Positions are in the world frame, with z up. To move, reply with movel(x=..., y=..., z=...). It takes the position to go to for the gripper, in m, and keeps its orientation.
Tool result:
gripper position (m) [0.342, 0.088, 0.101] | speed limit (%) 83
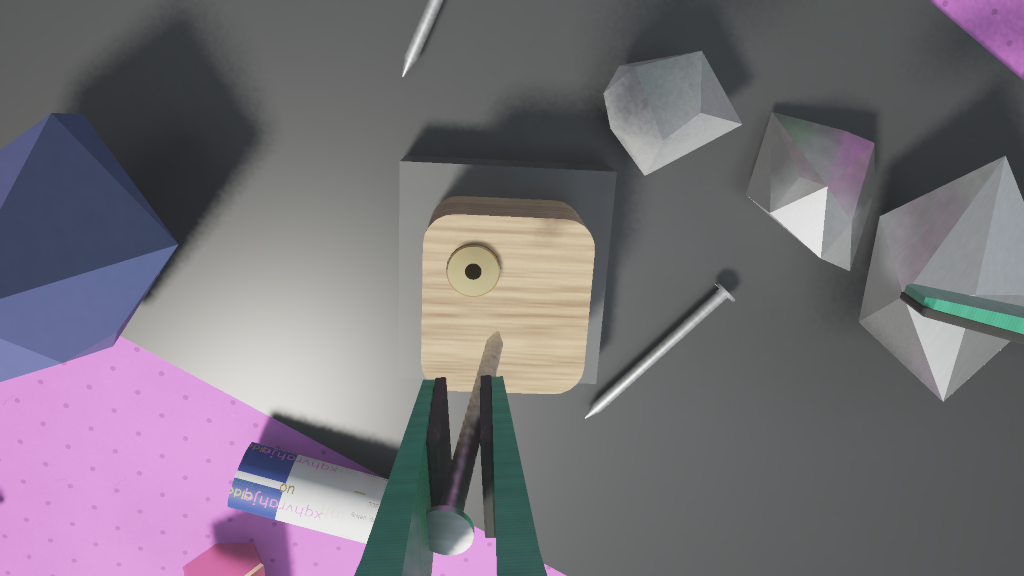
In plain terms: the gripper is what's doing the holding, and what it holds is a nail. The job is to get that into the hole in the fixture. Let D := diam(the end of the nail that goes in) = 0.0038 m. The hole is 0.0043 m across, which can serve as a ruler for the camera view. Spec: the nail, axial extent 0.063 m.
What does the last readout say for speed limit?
83%

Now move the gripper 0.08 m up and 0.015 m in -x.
movel(x=0.327, y=0.088, z=0.181)
